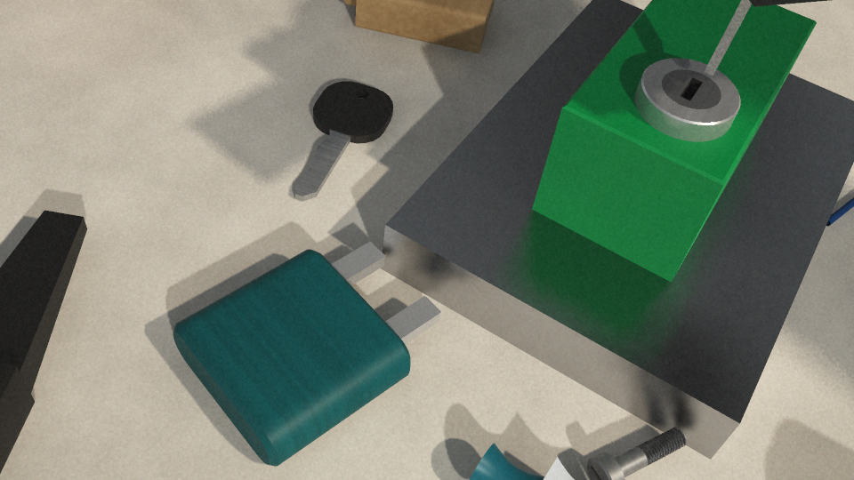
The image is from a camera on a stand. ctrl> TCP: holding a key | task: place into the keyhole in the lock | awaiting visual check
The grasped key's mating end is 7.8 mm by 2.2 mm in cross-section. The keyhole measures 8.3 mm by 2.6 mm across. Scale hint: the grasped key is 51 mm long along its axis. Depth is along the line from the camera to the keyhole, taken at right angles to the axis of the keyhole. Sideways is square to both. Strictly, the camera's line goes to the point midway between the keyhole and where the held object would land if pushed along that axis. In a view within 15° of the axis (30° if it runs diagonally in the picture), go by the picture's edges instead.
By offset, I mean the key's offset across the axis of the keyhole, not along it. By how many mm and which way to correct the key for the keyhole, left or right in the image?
2.1 mm left
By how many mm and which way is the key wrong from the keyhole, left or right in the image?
2.1 mm right
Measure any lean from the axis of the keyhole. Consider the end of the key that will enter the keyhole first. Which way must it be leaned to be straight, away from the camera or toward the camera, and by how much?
Away from the camera, 6.8°
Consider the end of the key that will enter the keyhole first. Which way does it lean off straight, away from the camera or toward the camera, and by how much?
Toward the camera, 6.8°
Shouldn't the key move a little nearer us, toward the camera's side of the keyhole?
Yes
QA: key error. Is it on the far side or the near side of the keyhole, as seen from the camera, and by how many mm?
Far side, 1.2 mm
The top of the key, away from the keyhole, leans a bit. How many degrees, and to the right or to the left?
3.3° to the right
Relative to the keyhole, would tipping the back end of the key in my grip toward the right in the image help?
No
